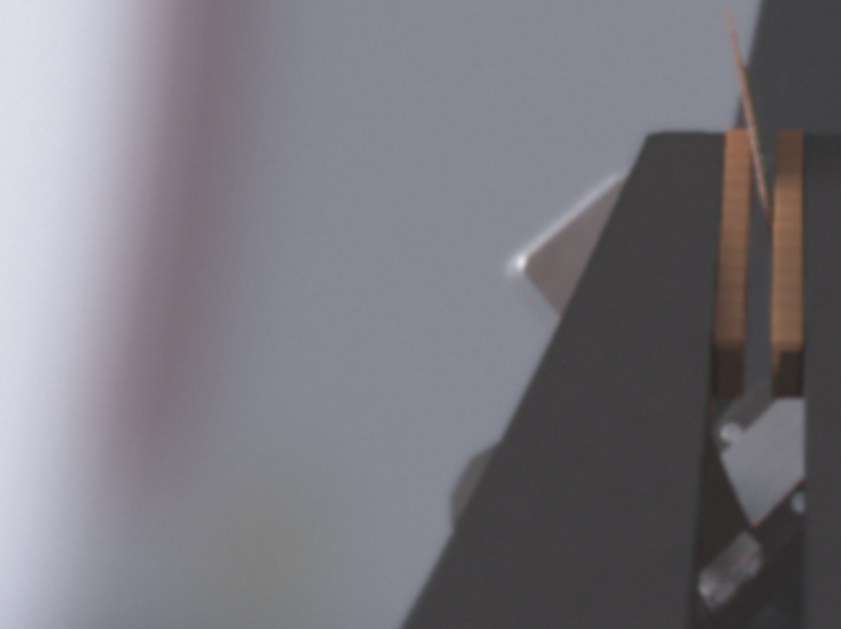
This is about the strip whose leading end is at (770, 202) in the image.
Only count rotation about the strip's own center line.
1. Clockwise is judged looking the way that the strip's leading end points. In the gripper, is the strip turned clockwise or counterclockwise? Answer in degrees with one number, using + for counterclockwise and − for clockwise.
12.2
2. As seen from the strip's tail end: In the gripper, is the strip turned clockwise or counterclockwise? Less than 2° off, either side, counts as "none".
Counterclockwise
